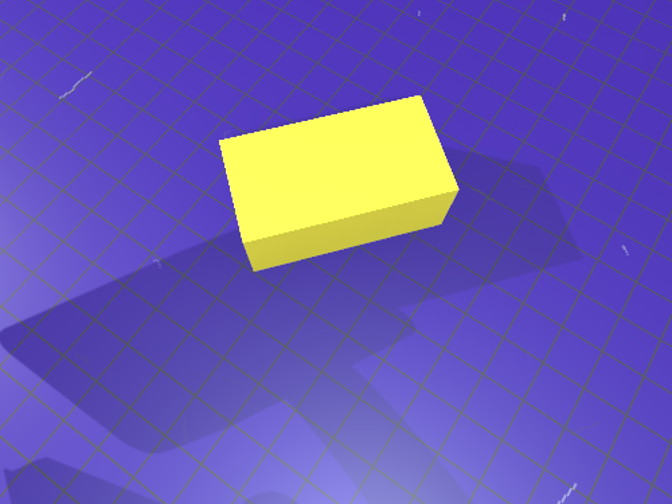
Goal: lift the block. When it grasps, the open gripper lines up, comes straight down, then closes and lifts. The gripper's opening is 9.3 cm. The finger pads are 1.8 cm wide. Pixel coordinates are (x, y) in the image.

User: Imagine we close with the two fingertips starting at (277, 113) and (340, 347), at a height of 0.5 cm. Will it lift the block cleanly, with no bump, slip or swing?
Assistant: Yes
